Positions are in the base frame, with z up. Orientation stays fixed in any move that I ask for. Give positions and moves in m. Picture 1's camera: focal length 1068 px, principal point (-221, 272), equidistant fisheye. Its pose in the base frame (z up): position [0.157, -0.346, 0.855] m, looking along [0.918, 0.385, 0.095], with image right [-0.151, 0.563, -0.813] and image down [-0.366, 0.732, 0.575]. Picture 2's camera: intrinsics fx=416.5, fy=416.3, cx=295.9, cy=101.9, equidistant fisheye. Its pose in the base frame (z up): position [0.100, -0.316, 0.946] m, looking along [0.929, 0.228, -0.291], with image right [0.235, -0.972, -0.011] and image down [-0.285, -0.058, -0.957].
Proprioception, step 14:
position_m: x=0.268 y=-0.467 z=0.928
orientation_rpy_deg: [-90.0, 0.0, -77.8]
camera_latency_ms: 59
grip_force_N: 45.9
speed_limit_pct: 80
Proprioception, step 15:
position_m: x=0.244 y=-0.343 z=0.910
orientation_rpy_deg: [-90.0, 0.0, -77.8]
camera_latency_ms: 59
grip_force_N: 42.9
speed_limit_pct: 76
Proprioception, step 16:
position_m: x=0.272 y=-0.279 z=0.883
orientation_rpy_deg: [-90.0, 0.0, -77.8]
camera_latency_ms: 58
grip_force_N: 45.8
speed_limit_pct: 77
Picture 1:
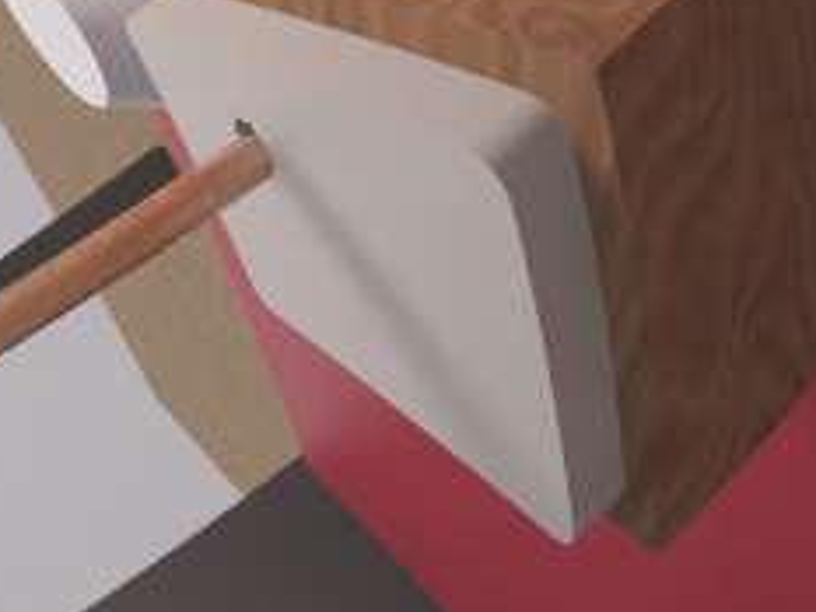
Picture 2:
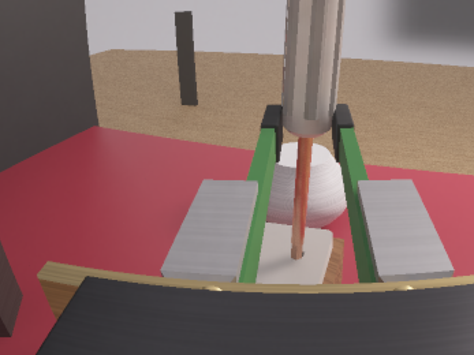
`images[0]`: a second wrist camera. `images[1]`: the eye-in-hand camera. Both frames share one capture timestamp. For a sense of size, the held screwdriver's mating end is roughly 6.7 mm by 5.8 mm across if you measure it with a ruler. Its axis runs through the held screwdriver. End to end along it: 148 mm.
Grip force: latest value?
45.8 N

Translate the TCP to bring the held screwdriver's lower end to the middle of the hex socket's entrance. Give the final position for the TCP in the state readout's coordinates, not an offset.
x=0.276 y=-0.279 z=0.882
